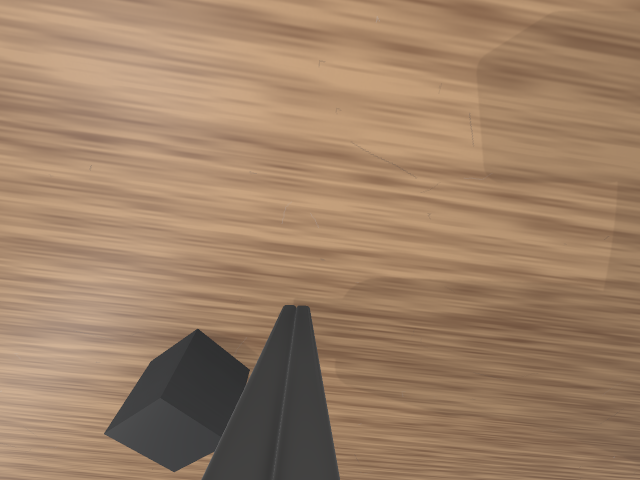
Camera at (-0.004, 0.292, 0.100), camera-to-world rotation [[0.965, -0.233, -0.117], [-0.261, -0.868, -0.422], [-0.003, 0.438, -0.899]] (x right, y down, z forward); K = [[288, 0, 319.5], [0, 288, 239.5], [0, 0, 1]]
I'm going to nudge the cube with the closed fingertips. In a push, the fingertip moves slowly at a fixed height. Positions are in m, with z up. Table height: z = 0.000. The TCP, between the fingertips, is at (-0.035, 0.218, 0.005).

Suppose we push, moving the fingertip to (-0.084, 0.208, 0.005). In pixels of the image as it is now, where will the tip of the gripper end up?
(199, 348)

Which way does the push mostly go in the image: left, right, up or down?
left

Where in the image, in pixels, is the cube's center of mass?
(186, 397)

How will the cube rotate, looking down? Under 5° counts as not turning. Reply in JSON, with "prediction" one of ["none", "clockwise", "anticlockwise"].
{"prediction": "anticlockwise"}

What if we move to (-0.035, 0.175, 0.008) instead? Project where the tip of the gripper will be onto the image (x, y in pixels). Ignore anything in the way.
(323, 385)

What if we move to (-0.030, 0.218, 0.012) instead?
(305, 318)
